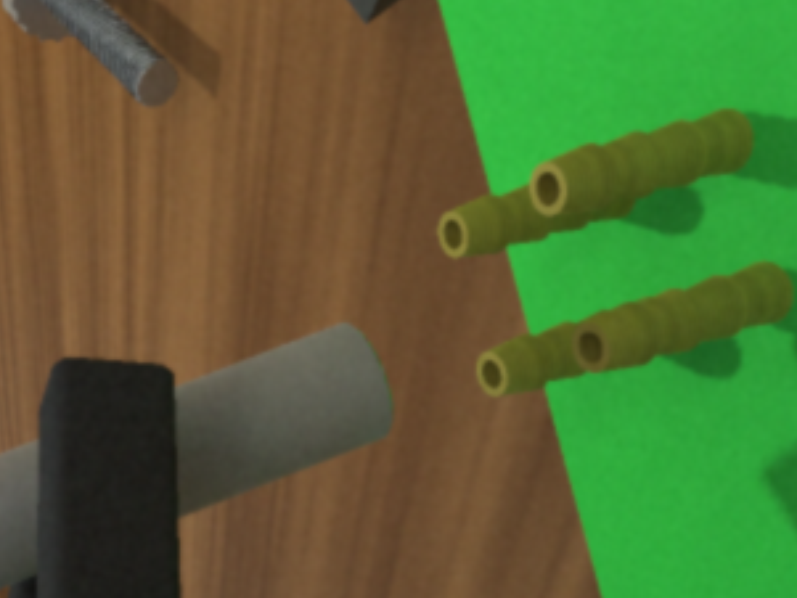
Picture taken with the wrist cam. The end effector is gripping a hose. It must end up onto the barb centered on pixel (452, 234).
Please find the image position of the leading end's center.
(365, 380)
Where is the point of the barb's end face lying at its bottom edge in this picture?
(458, 257)
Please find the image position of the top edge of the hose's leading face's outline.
(345, 321)
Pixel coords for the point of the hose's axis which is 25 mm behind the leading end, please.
(42, 504)
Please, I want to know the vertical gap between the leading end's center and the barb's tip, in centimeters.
1.4 cm
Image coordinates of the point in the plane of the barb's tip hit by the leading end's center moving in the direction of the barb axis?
(526, 330)
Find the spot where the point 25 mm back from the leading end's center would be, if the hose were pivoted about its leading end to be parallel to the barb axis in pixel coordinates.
(44, 477)
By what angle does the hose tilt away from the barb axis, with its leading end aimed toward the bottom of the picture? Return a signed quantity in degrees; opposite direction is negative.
-5
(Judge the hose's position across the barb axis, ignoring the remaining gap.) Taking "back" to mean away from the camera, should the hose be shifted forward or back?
back
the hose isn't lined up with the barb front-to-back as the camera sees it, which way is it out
forward, toward the camera
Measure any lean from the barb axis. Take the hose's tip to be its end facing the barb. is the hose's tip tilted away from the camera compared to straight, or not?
no
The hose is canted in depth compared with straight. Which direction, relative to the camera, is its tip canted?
Toward the camera
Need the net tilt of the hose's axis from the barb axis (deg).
11°
